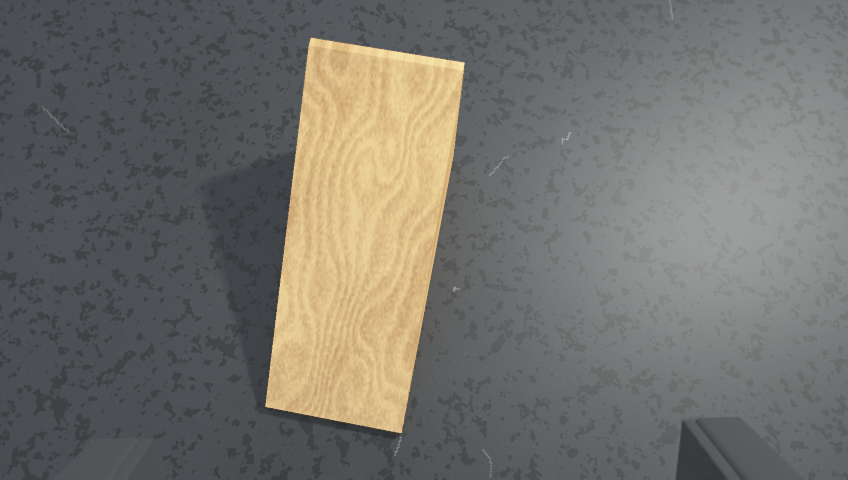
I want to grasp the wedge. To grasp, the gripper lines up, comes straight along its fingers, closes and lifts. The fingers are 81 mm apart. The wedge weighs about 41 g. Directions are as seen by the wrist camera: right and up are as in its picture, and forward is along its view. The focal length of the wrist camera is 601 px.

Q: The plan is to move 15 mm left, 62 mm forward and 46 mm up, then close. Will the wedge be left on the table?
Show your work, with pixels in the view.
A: Open fingertips: (209, 209) and (520, 200)
Their height above the table: 14 mm
Way in: clear.
The fingers overlap it by 19 mm from their tips.
Width at the pads: 39 mm
Once gripped, the pads press on it head-on.
Weight: about 41 g
Center of mass: (371, 213)
The pads can hold that.
Answer: No

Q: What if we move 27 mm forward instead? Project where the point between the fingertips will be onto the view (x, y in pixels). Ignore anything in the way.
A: (421, 423)

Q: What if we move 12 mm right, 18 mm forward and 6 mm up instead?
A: (487, 405)
